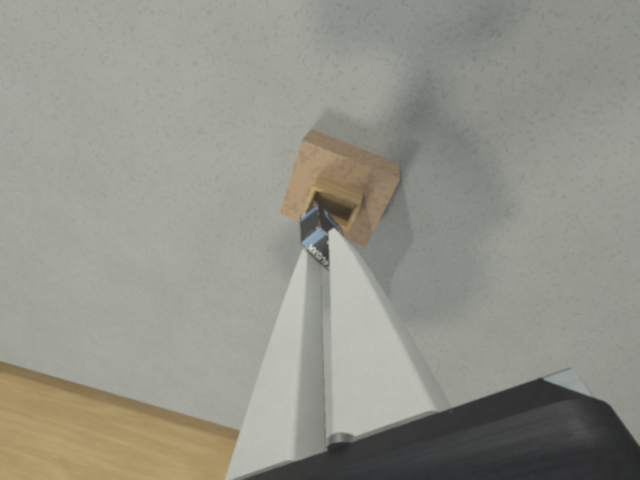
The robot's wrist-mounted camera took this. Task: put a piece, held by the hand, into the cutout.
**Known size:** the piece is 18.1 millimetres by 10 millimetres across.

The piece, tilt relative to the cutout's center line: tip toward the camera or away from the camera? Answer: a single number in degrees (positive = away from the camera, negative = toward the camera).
9
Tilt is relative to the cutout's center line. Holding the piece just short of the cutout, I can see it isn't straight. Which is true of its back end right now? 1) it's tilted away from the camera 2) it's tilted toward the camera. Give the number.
2
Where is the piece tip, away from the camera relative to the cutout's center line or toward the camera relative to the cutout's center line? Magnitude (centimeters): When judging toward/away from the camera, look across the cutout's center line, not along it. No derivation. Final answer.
0.14 cm away
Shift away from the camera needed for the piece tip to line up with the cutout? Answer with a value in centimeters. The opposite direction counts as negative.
-0.14
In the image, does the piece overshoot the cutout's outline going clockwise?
Yes.
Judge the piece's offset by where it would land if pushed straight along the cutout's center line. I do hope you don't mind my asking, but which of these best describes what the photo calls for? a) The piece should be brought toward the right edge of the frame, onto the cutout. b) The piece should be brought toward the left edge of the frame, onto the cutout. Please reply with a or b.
a
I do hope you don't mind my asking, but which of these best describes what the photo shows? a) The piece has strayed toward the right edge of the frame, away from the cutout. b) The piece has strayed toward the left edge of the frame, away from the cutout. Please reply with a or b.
b
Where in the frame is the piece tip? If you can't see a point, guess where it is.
(321, 221)
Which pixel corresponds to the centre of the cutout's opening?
(331, 210)
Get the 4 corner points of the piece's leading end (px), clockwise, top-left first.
(303, 214), (316, 203), (339, 227), (326, 238)
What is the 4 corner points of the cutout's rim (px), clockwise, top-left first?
(315, 191), (355, 207), (346, 228), (307, 212)
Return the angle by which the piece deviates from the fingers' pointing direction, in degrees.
13
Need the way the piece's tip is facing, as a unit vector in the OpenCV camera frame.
[-0.06, -0.44, 0.90]
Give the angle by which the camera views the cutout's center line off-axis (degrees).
27
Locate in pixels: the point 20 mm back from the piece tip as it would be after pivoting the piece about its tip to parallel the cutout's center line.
(312, 243)
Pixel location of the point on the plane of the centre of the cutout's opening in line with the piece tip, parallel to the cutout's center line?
(325, 210)
